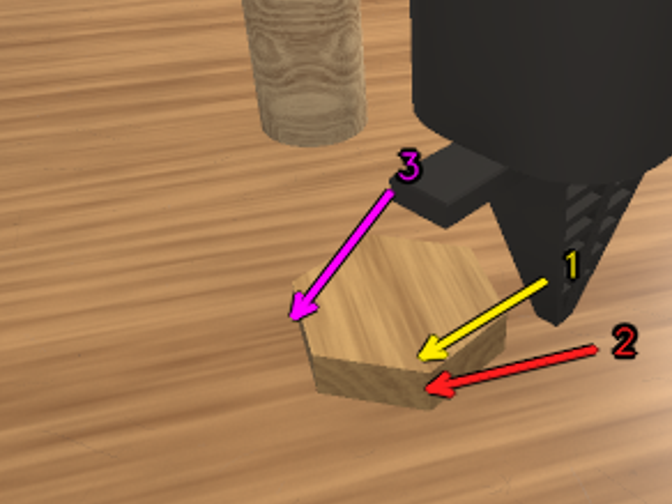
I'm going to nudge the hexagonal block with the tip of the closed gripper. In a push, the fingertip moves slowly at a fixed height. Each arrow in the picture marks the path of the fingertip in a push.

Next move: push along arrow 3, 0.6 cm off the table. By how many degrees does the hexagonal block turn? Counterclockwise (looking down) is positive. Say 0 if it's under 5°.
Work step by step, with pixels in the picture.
The push goes from (389, 193) to (295, 315).
In the picture, it goes mostly down.
The center of mass is at (398, 315).
The push's line passes left of the center of mass.
Pushing down, left of the center of mass, turns it counterclockwise.
Answer: 15
